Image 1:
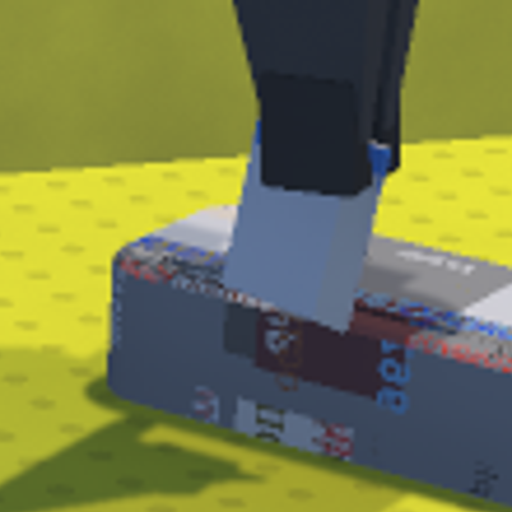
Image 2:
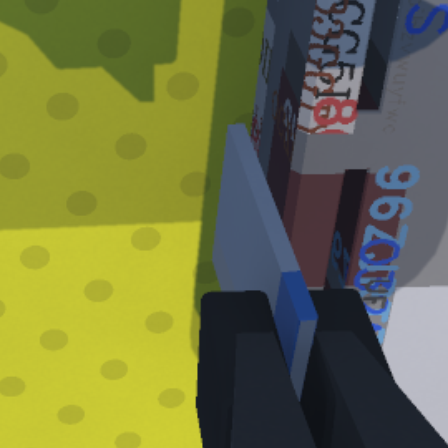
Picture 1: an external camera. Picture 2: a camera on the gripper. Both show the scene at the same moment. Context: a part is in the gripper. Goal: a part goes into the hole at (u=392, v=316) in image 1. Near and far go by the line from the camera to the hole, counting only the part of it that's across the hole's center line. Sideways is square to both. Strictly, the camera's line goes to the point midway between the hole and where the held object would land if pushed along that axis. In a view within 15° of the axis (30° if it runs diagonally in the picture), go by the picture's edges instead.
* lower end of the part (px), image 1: (283, 307)
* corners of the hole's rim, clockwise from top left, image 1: (326, 302), (334, 298), (460, 330), (452, 334)
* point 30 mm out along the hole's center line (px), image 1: (408, 145)
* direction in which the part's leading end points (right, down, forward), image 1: [-0.22, 0.83, 0.51]
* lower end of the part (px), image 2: (227, 193)
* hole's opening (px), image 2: (343, 244)
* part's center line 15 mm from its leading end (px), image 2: (255, 277)
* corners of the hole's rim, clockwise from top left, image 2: (345, 171), (368, 170), (340, 312), (319, 313)
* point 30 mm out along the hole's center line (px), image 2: (408, 401)
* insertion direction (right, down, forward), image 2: [-0.07, -0.53, 0.85]
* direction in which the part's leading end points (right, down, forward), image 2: [-0.14, -0.63, 0.76]
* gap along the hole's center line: 3.6 mm
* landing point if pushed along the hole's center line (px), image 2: (222, 177)
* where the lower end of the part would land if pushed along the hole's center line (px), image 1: (282, 328)
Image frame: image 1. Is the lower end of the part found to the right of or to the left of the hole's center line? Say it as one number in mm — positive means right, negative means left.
-18.8
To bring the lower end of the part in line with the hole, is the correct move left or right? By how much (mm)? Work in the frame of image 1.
right, 18.8 mm
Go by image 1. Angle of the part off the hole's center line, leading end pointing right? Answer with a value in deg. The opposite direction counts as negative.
-9
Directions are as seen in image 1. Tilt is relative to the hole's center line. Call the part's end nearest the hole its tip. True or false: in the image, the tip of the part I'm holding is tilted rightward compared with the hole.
False
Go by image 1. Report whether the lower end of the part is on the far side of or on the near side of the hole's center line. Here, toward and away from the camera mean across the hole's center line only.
near side
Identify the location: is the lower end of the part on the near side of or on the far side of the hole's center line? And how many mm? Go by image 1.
near side, 10.7 mm
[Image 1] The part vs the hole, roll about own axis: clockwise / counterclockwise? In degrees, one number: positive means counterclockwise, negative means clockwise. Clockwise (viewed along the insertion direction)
+2
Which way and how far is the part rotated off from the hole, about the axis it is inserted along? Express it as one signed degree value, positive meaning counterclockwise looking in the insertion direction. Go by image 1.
+2°
